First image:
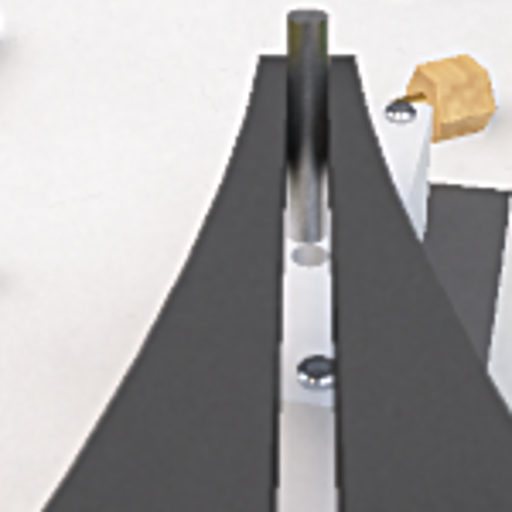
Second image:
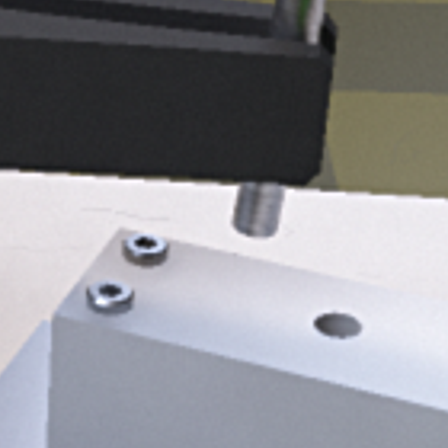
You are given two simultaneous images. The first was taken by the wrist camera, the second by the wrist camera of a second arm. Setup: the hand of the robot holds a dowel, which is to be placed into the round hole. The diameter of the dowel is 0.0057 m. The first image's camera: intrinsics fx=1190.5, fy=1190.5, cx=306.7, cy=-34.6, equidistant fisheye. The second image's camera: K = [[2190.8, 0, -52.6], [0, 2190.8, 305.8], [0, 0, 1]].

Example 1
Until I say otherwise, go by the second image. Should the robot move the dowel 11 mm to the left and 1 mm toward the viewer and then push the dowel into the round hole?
Not yet. That move goes the wrong way. Swing the dowel's top 5.0° to the left, pivoting on its tip. Move the dowel 11 mm to the right and 1 mm toward the viewer. Then guide it straight in.
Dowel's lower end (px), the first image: (307,234)
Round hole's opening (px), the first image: (309,255)
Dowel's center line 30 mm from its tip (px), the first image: (307,38)
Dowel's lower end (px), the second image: (254,226)
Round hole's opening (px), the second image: (338,325)
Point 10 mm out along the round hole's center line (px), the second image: (347,255)
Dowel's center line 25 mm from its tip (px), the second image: (292,40)
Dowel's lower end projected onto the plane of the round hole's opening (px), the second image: (245,312)
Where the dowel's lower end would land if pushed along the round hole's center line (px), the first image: (307,301)
